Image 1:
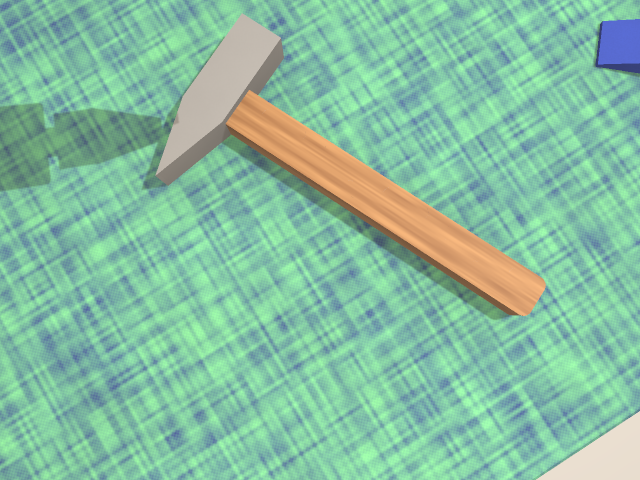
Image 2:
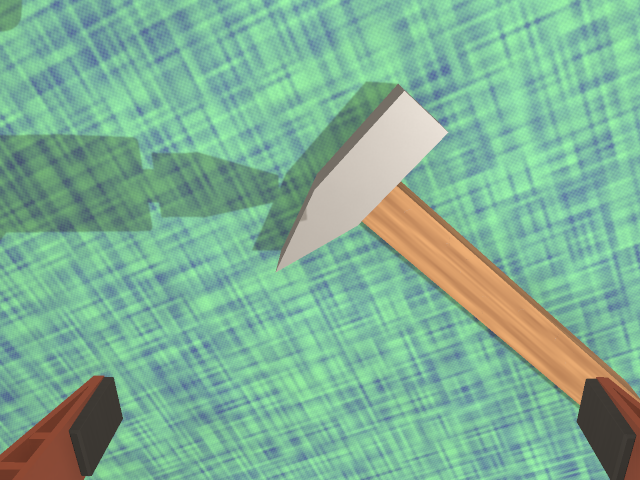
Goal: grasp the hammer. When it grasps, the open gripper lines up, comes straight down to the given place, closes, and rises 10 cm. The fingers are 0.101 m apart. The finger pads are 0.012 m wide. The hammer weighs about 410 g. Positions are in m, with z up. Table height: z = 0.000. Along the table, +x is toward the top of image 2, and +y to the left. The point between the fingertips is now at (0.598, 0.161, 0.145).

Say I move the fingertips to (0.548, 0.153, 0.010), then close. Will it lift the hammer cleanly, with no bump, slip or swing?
No

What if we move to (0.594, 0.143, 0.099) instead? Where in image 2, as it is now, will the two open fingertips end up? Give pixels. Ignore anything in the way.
(236, 309) and (571, 308)

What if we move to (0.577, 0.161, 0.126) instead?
(157, 412) and (534, 414)
